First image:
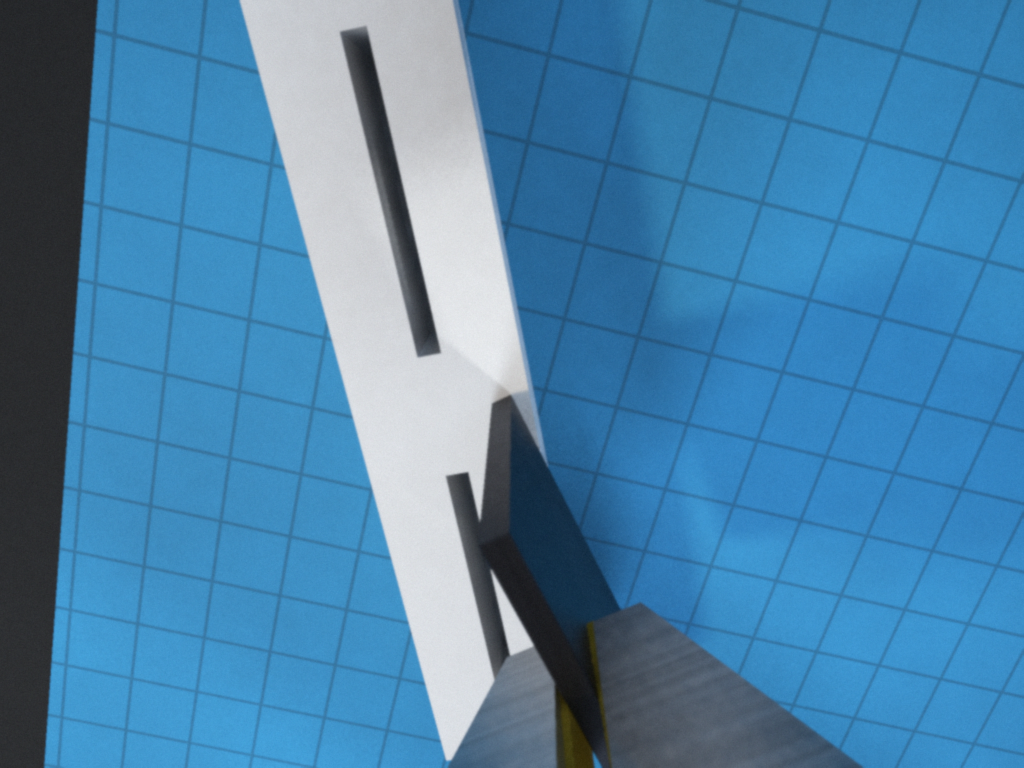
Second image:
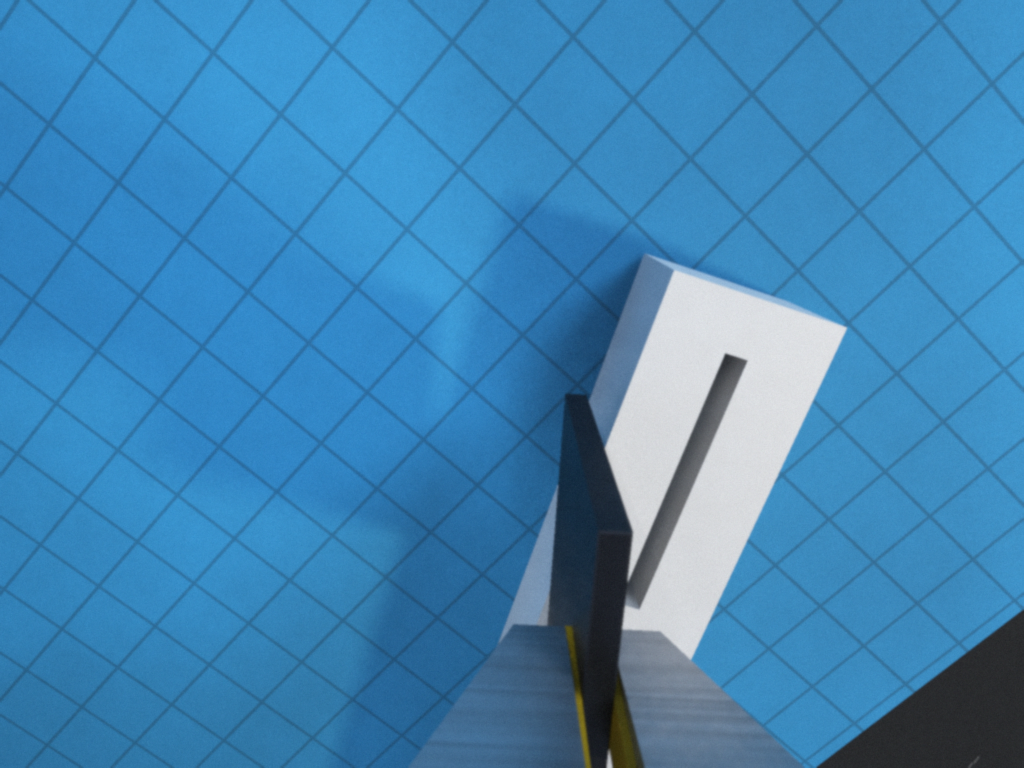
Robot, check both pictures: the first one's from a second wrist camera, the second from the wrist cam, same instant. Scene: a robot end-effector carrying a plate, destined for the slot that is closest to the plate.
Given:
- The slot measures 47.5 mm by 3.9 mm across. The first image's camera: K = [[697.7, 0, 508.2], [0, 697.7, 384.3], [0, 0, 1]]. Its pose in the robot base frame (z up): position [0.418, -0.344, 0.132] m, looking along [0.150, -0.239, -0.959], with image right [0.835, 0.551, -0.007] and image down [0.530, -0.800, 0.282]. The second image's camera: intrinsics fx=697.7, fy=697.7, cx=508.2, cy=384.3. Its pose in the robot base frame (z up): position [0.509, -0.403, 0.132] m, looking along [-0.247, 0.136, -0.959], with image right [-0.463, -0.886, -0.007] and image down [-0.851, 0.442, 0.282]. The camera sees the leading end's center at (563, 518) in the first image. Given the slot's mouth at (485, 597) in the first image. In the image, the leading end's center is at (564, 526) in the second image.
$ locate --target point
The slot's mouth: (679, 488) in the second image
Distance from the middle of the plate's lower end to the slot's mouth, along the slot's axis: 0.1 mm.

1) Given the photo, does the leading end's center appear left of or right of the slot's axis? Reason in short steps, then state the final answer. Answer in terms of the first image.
Leading end at (563, 518), slot at (485, 597)
Gap along the axis ≈ 0.1 mm
Pushed straight in, it lands at (563, 518)
Its miss has a component of 79.4 px right
Scale that way ≈ 5.83 px/mm
Offset = 79.4 / 5.83 = 13.6 mm
Answer: Right

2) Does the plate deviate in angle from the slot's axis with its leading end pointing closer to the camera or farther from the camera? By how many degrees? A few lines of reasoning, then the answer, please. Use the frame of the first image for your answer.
Leading end at (563, 518)
30 mm back along its center line: (579, 628)
If it were straight, that would be at (579, 628)
The difference has a component of 0.0 px closer to the camera
At about 6.78 px/mm, that's 0.0 / 6.78 = 0.0 mm
Its tail end leans asin(0.0 / 30) = 0° that way
Answer: 0°

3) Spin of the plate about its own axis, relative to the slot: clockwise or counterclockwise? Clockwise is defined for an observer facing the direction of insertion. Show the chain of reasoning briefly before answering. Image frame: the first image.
Across its leading end, its midline runs from (553, 522) to (572, 514)
Matched to the slot, that would run from (553, 520) to (573, 516)
So it's rolled about 15° counterclockwise
Answer: Counterclockwise

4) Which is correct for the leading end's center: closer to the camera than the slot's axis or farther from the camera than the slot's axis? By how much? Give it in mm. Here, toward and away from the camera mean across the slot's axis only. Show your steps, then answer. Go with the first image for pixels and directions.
The first image: leading end at (563, 518), slot at (485, 597)
The second image: leading end at (564, 526), slot at (679, 488)
Let g be the gap along the axis, d the offset away from the first image's camera, and s the offset to the right in the first image
s ≈ 13.6 mm
In the first image it looks -13.4 mm out along the axis: 0.55 g + 0.83 d - 0.08 s = -13.4
In the second image it looks -2.8 mm out along the axis: 0.47 g - 0.49 d - 0.74 s = -2.8
Solving: g = 0.0 mm, d = -14.8 mm
Answer: Closer, 14.8 mm
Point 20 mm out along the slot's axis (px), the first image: (480, 674)
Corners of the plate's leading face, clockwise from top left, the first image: (491, 402), (511, 393), (628, 623), (610, 630)
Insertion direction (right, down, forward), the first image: [0.01, -0.28, 0.96]
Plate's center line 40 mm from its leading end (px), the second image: (589, 694)
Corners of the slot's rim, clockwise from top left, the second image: (725, 352), (748, 360), (639, 609), (618, 603)
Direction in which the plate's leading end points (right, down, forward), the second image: [0.01, -0.28, 0.96]
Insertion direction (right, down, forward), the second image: [0.01, -0.28, 0.96]
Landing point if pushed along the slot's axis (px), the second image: (564, 526)
